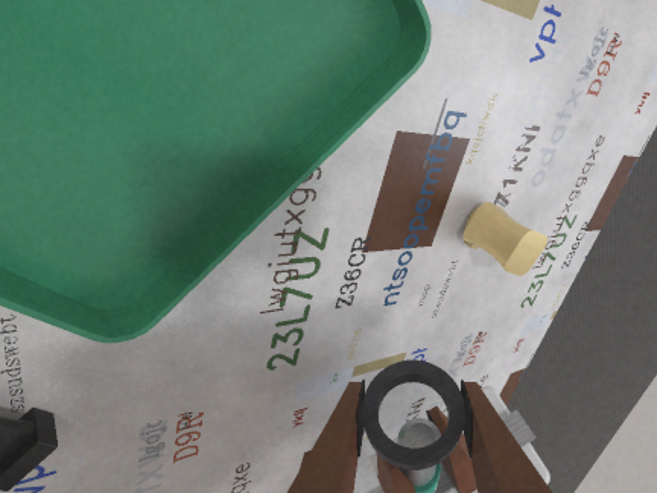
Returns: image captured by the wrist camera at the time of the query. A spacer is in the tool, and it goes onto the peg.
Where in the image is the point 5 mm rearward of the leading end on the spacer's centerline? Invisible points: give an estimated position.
[413, 411]
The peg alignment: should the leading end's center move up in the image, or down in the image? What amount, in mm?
down, 1.0 mm
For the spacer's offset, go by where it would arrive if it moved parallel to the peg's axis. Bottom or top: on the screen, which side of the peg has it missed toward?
top
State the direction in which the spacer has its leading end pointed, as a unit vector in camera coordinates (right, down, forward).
[0.02, 0.56, 0.83]
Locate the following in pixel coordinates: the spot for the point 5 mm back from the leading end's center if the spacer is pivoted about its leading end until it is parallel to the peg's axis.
[413, 411]
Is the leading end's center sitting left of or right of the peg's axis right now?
left
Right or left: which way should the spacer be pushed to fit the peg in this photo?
It should be pushed to the right.
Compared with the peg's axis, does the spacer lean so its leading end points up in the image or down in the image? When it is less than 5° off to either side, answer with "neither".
neither
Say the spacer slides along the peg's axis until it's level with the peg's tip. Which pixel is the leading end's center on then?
[412, 435]
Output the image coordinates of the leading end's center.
[413, 416]
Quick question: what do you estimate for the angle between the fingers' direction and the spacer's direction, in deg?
45°
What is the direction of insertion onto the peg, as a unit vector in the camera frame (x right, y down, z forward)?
[0.03, 0.57, 0.82]
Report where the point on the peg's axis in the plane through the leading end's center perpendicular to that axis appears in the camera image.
[421, 420]
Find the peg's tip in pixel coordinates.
[419, 439]
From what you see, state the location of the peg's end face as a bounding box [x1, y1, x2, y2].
[404, 422, 435, 455]
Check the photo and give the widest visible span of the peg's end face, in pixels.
33 px
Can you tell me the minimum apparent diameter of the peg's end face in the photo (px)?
31 px
